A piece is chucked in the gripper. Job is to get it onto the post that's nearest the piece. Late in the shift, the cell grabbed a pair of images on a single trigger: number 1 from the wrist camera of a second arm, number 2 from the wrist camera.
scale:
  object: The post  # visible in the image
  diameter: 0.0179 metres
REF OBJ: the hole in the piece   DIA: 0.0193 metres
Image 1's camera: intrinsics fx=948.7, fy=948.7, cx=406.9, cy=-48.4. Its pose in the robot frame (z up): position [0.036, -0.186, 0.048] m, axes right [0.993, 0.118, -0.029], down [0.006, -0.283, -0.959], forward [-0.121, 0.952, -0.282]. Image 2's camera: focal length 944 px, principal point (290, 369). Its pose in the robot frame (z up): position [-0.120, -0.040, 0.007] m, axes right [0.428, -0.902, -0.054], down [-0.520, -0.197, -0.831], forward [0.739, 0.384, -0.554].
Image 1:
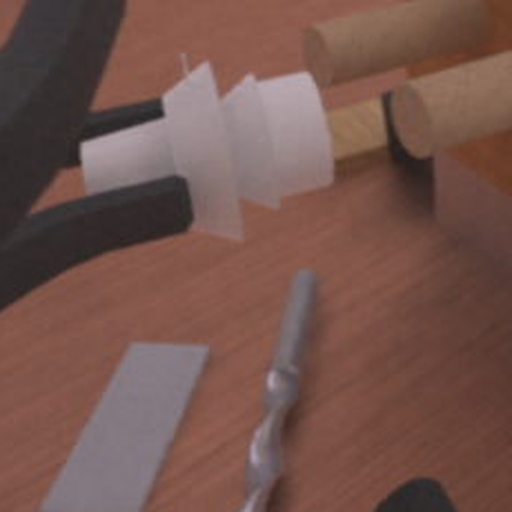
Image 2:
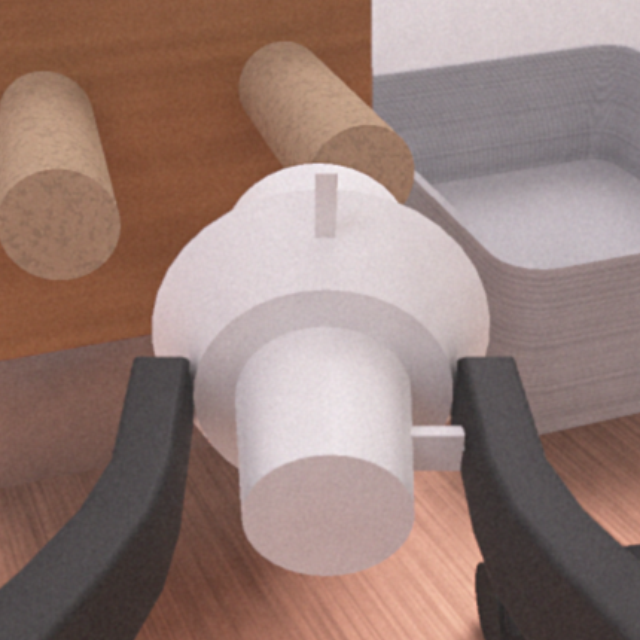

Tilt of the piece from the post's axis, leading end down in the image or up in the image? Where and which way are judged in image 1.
down
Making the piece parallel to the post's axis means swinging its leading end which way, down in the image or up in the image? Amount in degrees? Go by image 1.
4° up
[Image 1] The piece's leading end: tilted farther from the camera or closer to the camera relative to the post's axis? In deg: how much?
14° closer
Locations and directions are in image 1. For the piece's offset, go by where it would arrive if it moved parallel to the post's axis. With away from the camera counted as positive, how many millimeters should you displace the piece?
-12 mm
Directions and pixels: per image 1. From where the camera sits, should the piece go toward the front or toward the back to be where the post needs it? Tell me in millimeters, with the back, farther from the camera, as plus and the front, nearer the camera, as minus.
-12 mm
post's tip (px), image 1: (411, 120)
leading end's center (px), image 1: (318, 128)
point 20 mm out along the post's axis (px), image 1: (336, 144)
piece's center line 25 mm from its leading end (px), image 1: (211, 152)
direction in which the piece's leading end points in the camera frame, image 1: [0.94, -0.17, 0.28]
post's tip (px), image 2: (361, 180)
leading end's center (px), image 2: (316, 250)
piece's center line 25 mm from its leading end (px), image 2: (321, 355)
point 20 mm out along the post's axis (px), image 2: (405, 231)
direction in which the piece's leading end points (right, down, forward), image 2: [0.00, -0.60, 0.80]
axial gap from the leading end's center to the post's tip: 18 mm
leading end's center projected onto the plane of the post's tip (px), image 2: (285, 201)
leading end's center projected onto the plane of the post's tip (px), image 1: (383, 108)
